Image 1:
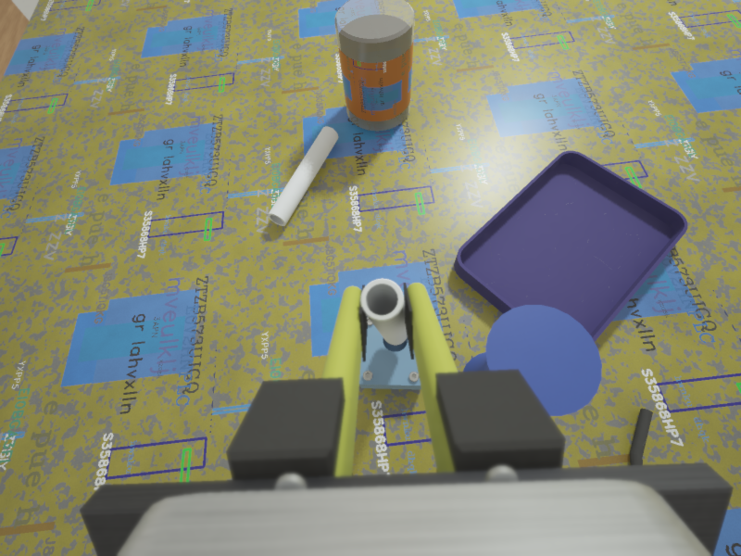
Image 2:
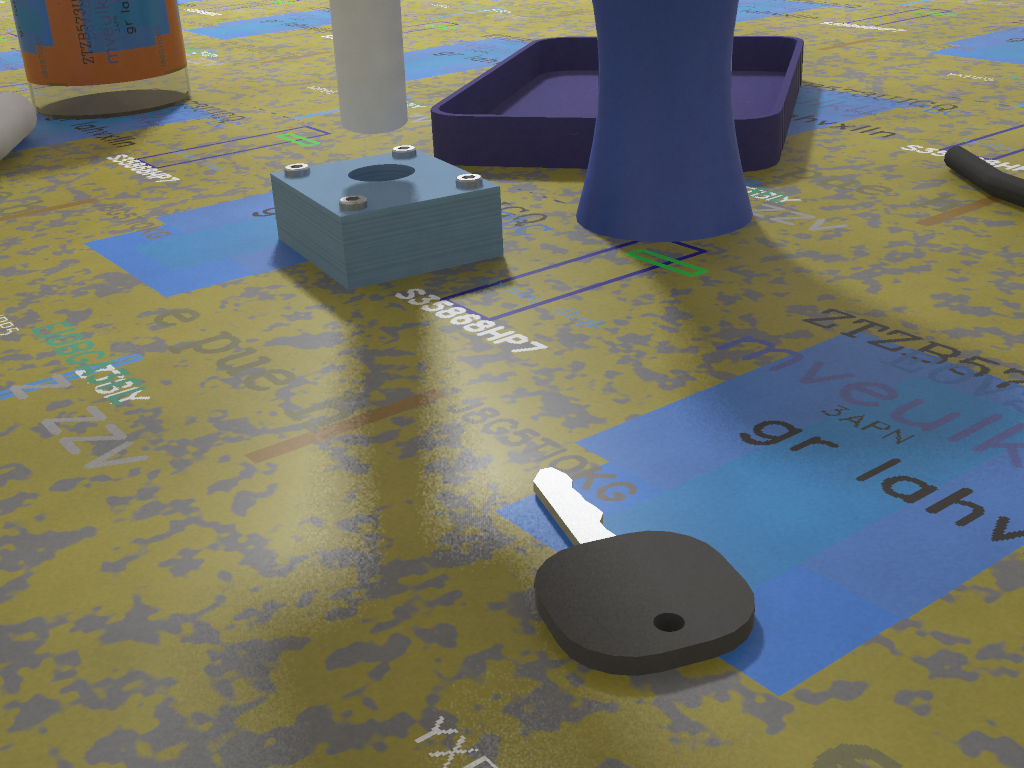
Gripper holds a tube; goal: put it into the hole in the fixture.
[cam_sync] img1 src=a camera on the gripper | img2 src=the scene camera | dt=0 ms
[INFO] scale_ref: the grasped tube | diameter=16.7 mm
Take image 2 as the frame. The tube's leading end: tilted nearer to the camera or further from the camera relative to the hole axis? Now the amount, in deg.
Further, 10°
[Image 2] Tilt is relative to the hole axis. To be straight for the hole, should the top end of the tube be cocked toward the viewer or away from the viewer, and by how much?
Away from the viewer, 10°
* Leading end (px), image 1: [395, 332]
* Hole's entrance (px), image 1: [395, 339]
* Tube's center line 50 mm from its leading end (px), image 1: [390, 320]
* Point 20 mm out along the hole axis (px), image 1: [395, 331]
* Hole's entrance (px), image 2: [381, 172]
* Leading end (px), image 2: [374, 120]
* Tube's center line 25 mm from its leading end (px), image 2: [366, 21]
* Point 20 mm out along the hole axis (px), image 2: [374, 93]
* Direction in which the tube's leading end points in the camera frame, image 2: [0.01, 0.82, 0.57]
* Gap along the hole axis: 12.9 mm
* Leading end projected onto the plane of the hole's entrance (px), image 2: [379, 171]
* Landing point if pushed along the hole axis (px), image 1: [395, 337]
